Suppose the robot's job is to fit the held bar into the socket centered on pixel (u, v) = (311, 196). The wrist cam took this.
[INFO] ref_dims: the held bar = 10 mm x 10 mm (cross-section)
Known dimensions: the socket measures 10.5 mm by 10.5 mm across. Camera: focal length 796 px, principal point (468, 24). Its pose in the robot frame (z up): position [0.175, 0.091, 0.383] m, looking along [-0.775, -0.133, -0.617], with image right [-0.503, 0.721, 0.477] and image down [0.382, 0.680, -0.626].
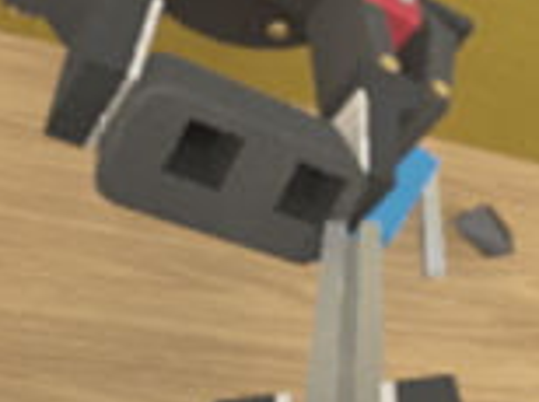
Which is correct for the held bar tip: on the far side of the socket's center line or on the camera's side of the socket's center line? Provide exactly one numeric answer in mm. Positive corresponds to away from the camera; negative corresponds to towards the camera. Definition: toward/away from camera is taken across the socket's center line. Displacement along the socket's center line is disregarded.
+12.1

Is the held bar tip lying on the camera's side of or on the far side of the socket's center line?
Far side

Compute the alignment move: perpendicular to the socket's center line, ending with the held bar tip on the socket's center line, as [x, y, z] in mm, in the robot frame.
[3.6, -10.3, 6.0]

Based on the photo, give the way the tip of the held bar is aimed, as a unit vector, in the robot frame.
[-0.77, -0.35, -0.53]

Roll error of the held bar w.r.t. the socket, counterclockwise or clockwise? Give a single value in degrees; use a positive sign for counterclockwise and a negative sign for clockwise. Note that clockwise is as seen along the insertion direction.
+28

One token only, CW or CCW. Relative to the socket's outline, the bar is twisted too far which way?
CCW

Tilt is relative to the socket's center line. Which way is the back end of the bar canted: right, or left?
It's canted left.

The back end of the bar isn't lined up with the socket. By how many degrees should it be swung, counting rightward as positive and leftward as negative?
+13°

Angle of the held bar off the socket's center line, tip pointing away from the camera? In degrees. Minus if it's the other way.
+8

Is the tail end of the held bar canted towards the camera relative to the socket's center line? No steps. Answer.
Yes

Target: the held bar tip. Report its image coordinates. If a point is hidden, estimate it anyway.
(352, 246)

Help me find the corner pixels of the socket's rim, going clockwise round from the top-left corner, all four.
(299, 162), (349, 181), (322, 230), (271, 212)

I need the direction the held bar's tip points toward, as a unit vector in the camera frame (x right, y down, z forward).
[-0.12, -0.20, 0.97]

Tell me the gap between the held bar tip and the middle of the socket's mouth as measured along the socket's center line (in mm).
2.7 mm

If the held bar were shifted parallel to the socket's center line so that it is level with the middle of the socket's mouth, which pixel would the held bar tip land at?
(349, 239)

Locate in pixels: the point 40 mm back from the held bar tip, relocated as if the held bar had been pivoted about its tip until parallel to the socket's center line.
(420, 383)

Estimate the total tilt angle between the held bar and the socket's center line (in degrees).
15°
